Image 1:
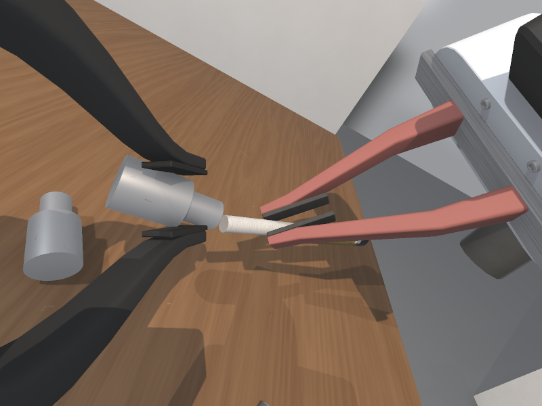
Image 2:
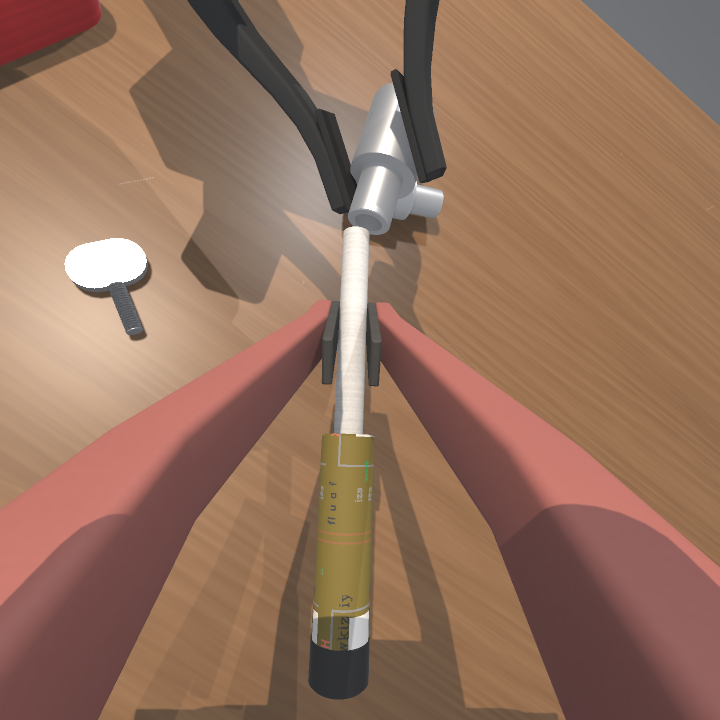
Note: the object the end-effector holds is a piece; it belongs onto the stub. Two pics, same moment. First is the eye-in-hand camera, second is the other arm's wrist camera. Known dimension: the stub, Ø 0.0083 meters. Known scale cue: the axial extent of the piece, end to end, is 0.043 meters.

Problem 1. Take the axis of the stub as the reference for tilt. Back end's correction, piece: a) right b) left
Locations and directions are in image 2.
b
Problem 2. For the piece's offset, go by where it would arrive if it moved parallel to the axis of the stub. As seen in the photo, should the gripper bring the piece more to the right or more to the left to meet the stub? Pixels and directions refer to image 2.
It should bring it more to the left.
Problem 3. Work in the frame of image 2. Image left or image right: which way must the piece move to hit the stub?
Image left
